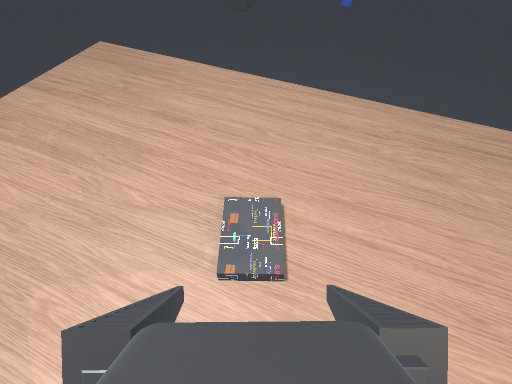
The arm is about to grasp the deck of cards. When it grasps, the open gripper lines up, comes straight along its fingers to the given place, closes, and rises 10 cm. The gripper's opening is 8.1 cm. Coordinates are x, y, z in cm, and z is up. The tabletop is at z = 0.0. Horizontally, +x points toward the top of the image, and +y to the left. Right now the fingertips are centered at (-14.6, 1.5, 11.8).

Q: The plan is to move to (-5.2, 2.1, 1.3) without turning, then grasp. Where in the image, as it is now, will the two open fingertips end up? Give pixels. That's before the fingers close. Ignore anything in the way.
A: (212, 237) and (288, 236)

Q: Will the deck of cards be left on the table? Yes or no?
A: No
